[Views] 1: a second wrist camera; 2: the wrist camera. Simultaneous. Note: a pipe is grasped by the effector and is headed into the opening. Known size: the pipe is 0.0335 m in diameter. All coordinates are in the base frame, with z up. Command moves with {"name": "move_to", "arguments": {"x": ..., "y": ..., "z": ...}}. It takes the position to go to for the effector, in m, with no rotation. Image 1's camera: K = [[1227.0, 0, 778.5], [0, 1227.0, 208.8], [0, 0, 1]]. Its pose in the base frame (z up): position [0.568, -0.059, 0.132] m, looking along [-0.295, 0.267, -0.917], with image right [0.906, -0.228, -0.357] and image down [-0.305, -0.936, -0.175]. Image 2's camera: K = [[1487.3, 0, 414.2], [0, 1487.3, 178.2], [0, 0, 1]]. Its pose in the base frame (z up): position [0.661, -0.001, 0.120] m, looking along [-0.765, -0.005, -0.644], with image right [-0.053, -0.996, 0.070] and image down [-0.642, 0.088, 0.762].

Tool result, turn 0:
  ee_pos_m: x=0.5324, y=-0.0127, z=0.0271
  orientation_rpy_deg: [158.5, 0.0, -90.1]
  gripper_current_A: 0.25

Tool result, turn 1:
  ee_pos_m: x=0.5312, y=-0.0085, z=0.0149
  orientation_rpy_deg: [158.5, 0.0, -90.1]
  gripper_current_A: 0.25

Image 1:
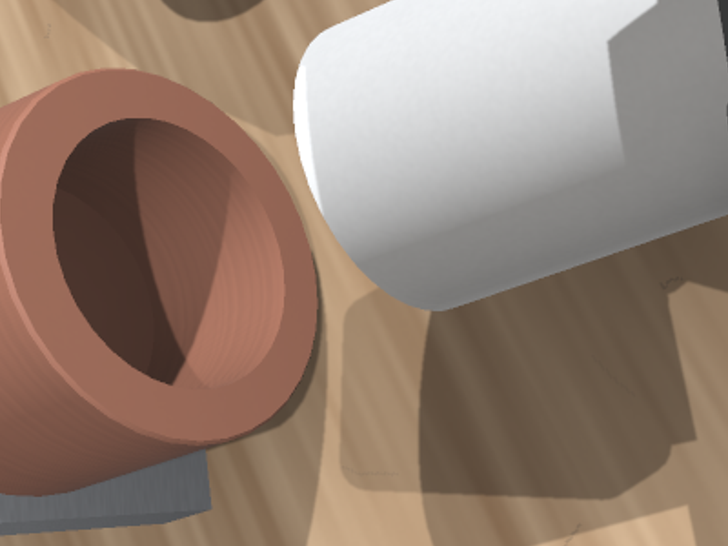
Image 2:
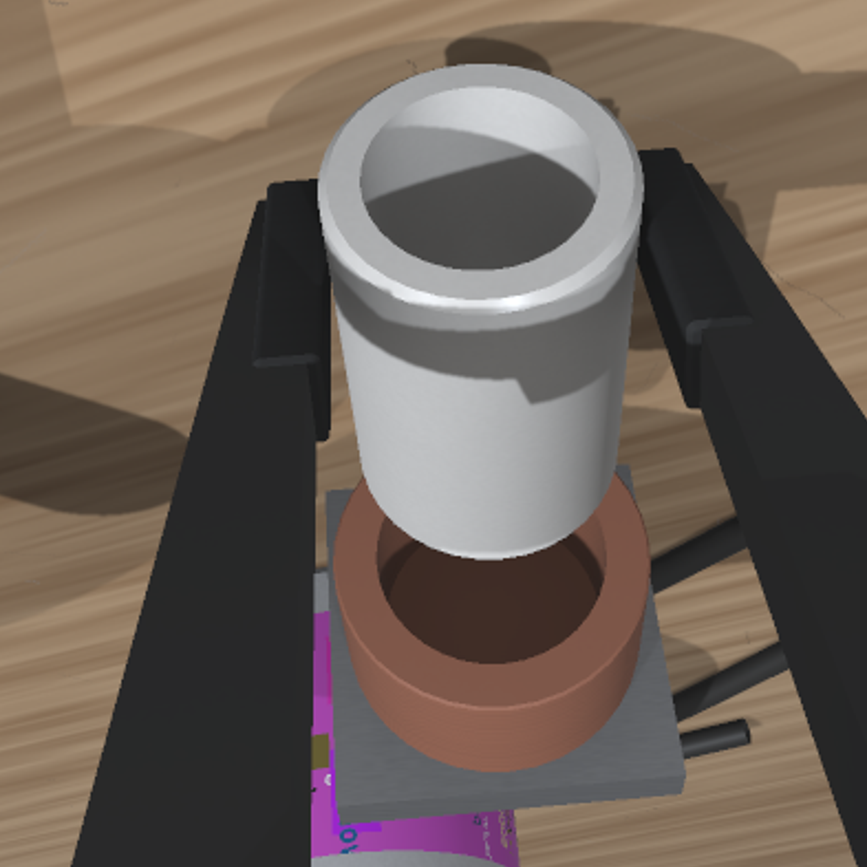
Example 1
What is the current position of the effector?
x=0.5312, y=-0.0085, z=0.0149
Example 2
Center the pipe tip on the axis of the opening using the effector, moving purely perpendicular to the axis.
{"name": "move_to", "arguments": {"x": 0.5312, "y": -0.0084, "z": 0.0149}}
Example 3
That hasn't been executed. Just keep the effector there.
{"name": "move_to", "arguments": {"x": 0.5312, "y": -0.0085, "z": 0.0149}}
